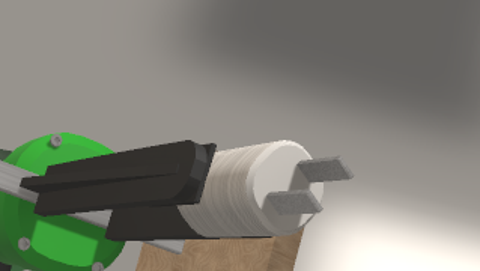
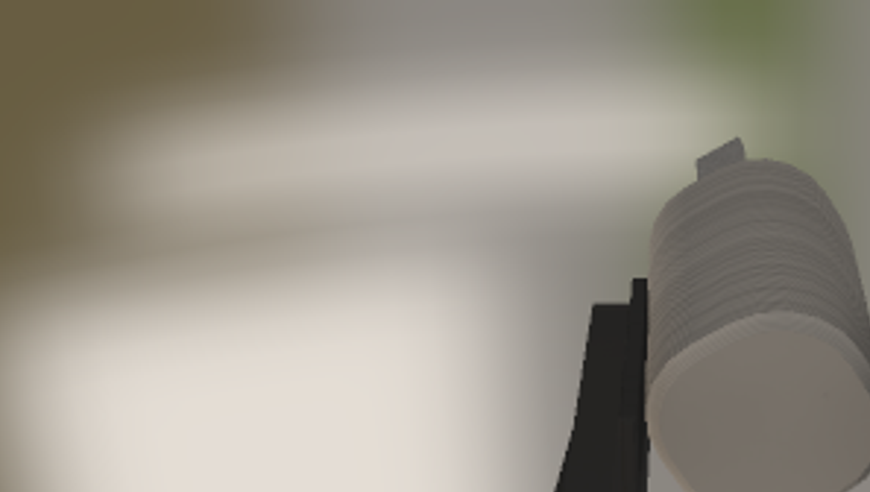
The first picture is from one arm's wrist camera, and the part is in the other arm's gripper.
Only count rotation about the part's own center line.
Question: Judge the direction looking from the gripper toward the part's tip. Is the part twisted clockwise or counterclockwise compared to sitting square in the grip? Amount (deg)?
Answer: 30° counterclockwise

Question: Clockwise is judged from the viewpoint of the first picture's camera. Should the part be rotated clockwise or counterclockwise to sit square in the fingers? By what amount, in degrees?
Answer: 30° counterclockwise

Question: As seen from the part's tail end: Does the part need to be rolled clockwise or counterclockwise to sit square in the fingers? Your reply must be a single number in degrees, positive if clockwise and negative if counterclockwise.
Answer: 30

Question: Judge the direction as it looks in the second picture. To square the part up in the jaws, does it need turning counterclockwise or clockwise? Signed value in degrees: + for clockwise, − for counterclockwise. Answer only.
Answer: 30
